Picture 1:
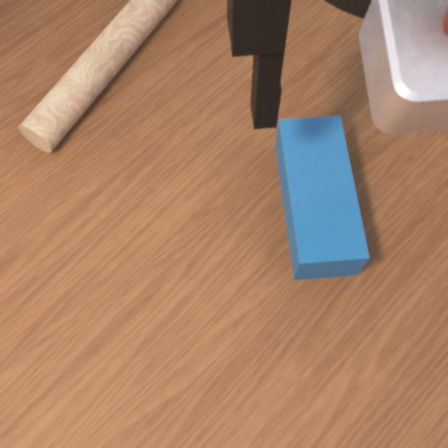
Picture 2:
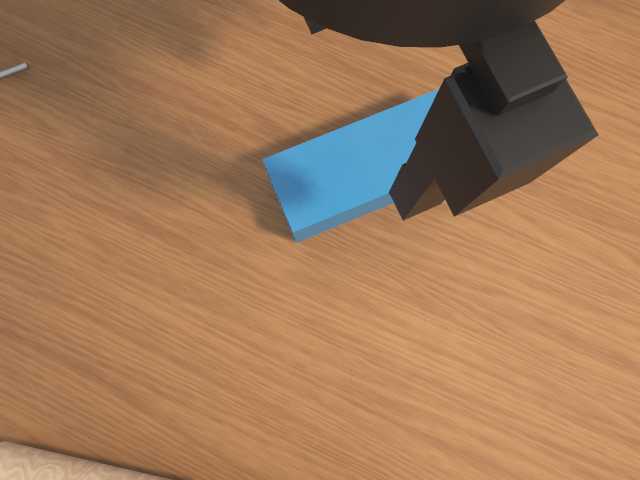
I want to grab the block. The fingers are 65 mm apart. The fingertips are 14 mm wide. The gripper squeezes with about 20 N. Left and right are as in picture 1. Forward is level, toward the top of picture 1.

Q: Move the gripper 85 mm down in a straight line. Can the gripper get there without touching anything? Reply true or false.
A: true
